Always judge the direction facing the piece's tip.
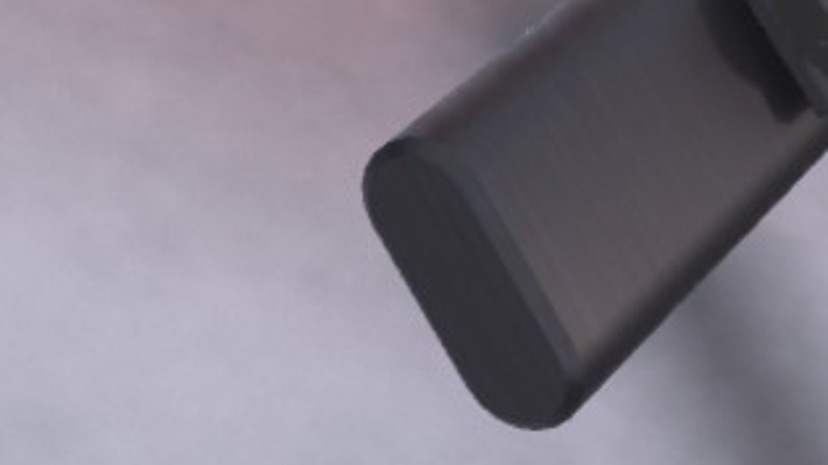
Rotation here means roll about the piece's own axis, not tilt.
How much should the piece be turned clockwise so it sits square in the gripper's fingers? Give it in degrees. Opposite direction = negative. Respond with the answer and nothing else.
-4.7
